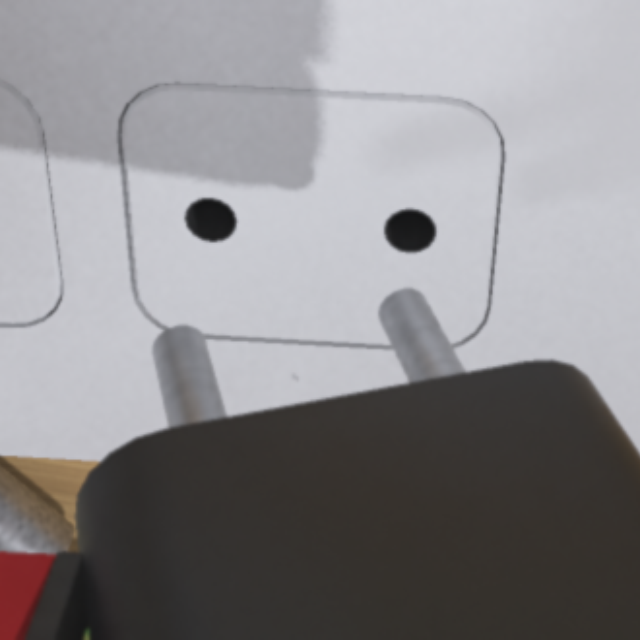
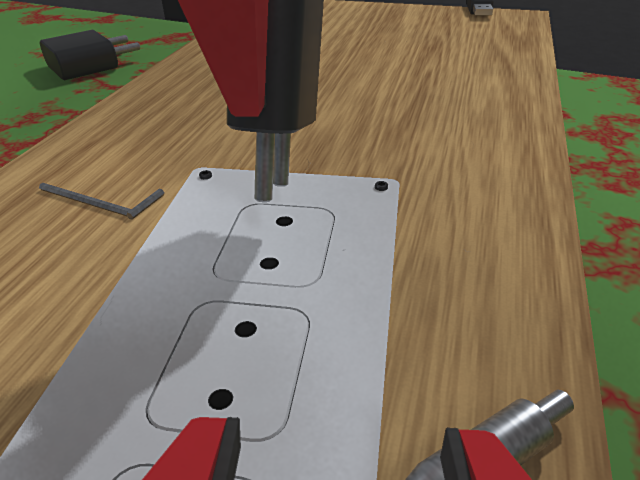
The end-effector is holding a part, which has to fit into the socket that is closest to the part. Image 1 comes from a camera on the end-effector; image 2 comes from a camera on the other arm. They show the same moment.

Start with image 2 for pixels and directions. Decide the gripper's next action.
Tilt the part's rear end 7° left and 19° toward the camera, pivoting on its tip. Then guide it straight in.
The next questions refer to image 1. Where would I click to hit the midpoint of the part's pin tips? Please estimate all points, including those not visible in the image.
(292, 323)
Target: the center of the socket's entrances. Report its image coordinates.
(310, 225)
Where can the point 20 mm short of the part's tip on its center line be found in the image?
(360, 500)
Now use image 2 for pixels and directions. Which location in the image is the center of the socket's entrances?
(277, 241)
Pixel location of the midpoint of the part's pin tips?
(272, 192)
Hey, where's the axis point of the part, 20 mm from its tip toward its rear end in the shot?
(275, 112)
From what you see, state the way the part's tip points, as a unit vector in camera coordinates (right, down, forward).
[-0.07, 0.95, 0.30]
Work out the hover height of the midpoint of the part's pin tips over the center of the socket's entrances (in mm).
15.6
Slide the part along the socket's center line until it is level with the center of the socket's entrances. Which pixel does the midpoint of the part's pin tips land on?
(276, 240)
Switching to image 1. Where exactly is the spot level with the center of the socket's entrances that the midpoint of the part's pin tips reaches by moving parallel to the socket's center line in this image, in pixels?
(311, 223)
